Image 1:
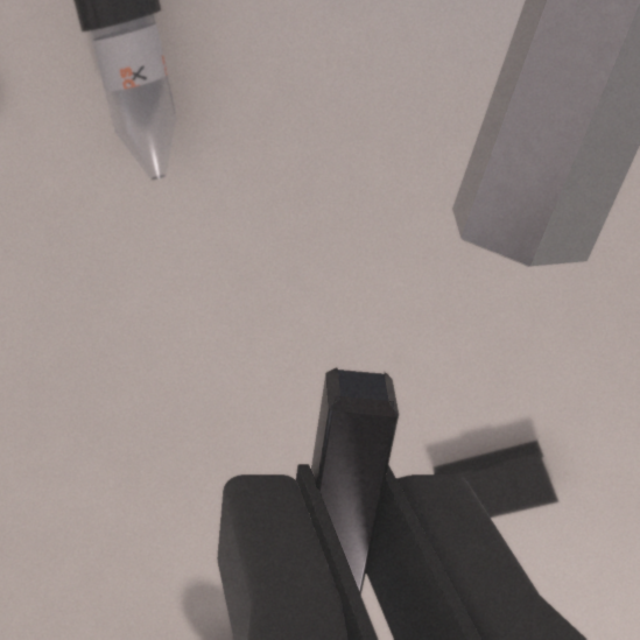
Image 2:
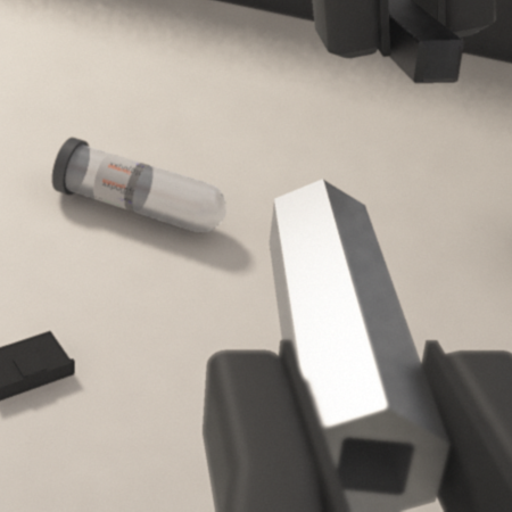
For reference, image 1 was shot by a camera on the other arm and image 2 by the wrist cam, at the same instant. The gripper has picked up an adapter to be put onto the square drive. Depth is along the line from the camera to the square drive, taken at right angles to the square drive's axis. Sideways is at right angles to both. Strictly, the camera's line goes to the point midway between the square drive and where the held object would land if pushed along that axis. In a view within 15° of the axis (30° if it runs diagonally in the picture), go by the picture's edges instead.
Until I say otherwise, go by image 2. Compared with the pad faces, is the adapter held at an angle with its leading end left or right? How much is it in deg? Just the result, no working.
Right, 6°
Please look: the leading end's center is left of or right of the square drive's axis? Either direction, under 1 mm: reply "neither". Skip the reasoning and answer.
Left
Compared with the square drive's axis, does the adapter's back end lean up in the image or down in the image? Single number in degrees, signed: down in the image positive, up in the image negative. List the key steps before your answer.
Leading end at [316, 223]
30 mm back along its center line: [345, 349]
If it were straight, that would be at [376, 349]
The difference has a component of 1.4 px down in the image
At about 7.21 px/mm, that's 1.4 / 7.21 = 0.2 mm
Its back end leans asin(0.2 / 30) = 0° that way
Answer: 0
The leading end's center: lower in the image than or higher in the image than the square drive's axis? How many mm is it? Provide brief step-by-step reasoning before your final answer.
Leading end at [316, 223], square drive at [441, 64]
Gap along the axis ≈ 5.9 mm
Pushed straight on, it lands at [307, 204]
Its miss has a component of 142.6 px down in the image
Scale that way ≈ 6.38 px/mm
Offset = 142.6 / 6.38 = 22.4 mm
Answer: Lower, 22.4 mm
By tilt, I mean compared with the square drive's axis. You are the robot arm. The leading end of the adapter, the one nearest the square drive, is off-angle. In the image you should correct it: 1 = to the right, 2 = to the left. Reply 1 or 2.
2
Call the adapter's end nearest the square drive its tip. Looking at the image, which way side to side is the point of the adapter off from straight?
Right
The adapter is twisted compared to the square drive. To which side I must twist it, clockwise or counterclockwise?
Counterclockwise
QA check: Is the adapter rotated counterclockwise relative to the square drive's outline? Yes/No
No
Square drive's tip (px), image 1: [362, 384]
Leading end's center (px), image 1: [516, 236]
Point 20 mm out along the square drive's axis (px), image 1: [397, 191]
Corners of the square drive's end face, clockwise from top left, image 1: [332, 366], [388, 371], [394, 404], [335, 398]
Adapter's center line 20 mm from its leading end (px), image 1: [588, 55]
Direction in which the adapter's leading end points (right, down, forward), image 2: [0.13, -0.43, 0.89]
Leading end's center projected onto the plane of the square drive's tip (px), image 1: [503, 283]
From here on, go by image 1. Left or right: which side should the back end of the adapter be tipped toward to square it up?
Left
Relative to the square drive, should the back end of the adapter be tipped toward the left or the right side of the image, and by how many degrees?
Toward the left side, 6 degrees
